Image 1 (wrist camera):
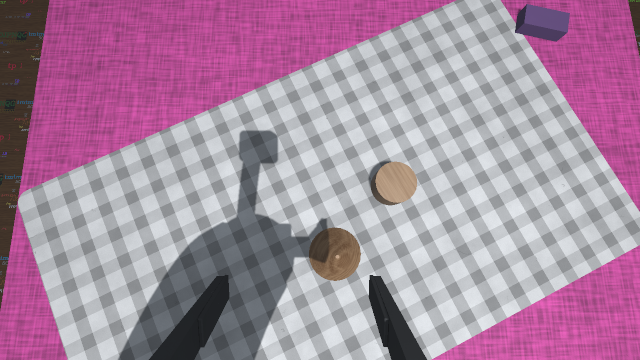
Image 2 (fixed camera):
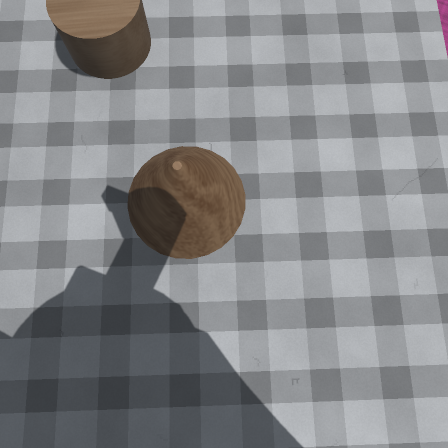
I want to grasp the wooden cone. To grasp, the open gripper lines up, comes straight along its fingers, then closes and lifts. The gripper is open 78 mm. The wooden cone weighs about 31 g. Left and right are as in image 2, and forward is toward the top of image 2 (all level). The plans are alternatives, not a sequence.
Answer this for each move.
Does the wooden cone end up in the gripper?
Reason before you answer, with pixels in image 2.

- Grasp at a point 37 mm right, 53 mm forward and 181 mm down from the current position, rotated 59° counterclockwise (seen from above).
Open fingertips: [199, 90] and [290, 209]
Their height above the table: 17 mm
Way in: clear.
Between the pads: nothing. They close 12 mm short of it.
Answer: No.

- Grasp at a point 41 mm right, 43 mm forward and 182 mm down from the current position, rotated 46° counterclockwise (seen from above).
Open fingertips: [221, 101] and [283, 237]
Their height above the table: 17 mm
Way in: clear.
Between the pads: nothing. They close 10 mm short of it.
Answer: No.
